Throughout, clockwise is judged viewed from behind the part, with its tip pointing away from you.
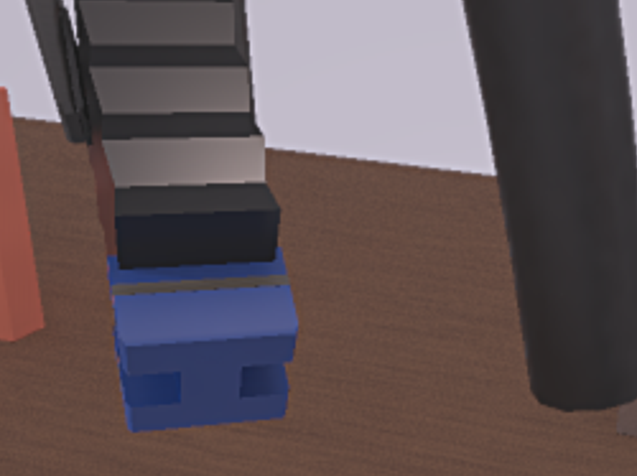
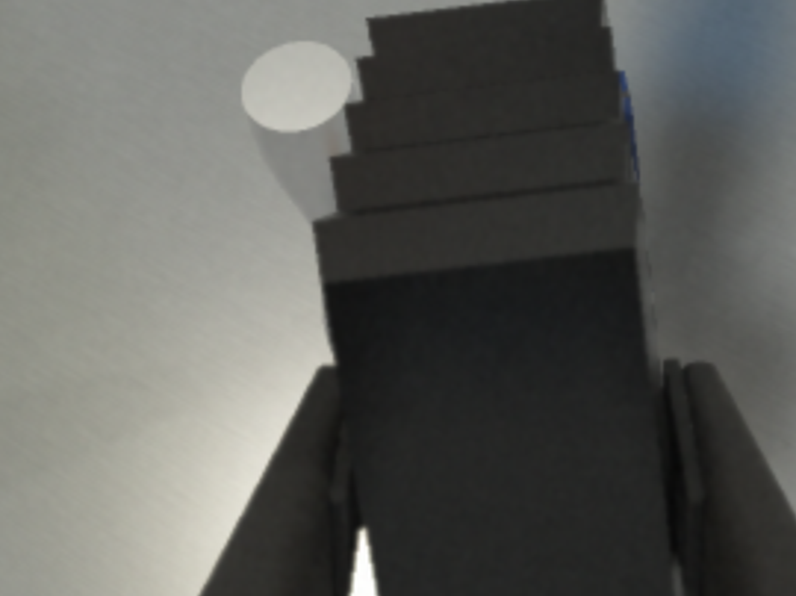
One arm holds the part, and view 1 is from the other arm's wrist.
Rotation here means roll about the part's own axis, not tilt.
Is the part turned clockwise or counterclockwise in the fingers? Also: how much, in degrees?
Counterclockwise, 7 deg
